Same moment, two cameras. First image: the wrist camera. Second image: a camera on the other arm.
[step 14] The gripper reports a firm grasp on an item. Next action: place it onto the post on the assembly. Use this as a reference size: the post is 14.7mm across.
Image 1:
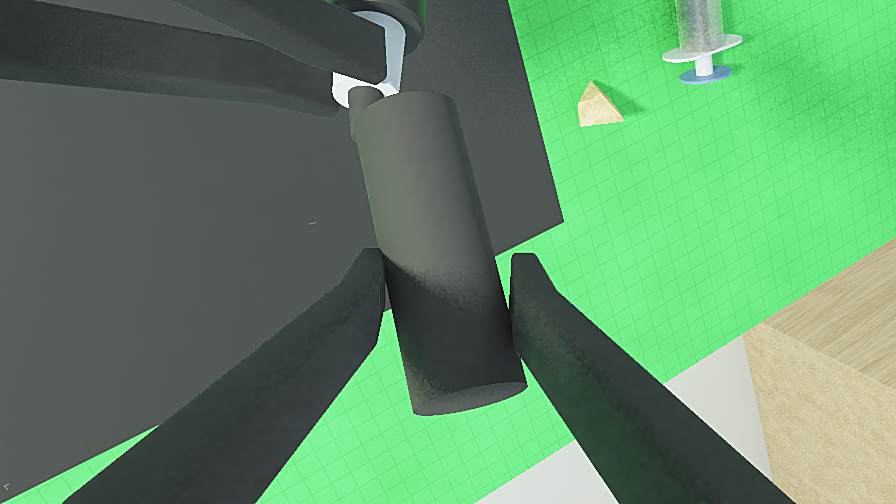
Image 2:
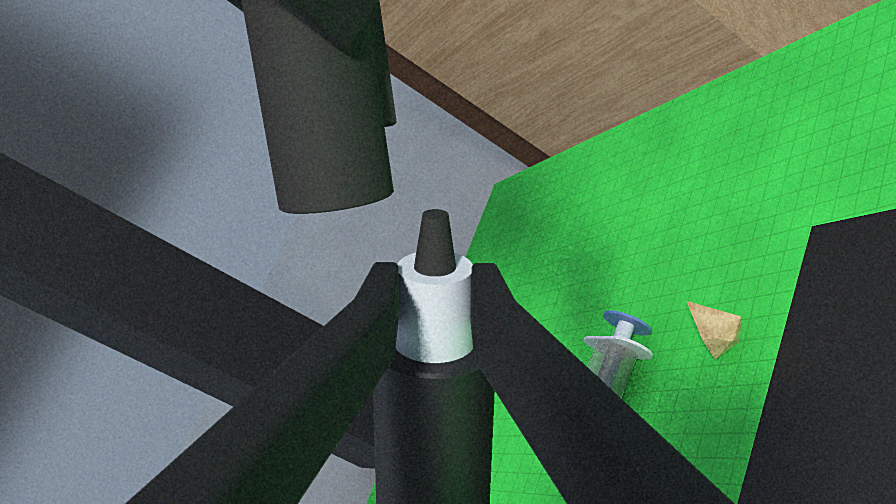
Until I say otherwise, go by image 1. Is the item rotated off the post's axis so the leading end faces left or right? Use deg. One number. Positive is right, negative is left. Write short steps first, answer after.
Leading end at [405, 118]
50 mm back along its center line: [466, 383]
If it were straight, that would be at [391, 388]
The difference has a component of 74.9 px right
At about 6.14 px/mm, that's 74.9 / 6.14 = 12.2 mm
Its tail end leans asin(12.2 / 50) = 14° that way, so its leading end points left
Answer: -14
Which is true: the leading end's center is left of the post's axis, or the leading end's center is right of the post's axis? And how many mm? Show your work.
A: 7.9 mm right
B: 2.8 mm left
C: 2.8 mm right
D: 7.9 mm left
Leading end at [405, 118], post at [362, 138]
Gap along the axis ≈ 2.9 mm
Pushed straight on, it lands at [406, 104]
Its miss has a component of 41.3 px right
Scale that way ≈ 5.26 px/mm
Offset = 41.3 / 5.26 = 7.9 mm
Answer: A
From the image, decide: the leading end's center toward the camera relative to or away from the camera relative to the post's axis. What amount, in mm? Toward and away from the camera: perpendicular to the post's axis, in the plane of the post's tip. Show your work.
Image 1: leading end at [405, 118], post at [362, 138]
Image 2: leading end at [336, 200], post at [435, 214]
Let g be the gap along the axis, d the offset away from image 1's camera, and s the offset to the right in image 1
s ≈ 7.9 mm
In image 1 it looks -4.4 mm out along the axis: 0.88 g + 0.47 d - 0.01 s = -4.4
In image 2 it looks -16.3 mm across the axis (right is positive): 0.83 d - 0.55 s = -16.3
Solving: g = 2.8 mm, d = -14.4 mm
Answer: 14.4 mm toward
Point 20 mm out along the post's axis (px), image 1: [355, 231]
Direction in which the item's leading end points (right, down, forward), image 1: [-0.22, -0.92, 0.34]
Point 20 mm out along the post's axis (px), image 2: [436, 98]
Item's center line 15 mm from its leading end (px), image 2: [322, 109]
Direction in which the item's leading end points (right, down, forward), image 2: [0.13, 0.96, 0.24]
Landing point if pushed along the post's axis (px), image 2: [337, 216]
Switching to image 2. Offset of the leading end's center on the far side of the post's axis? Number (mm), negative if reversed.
-0.4
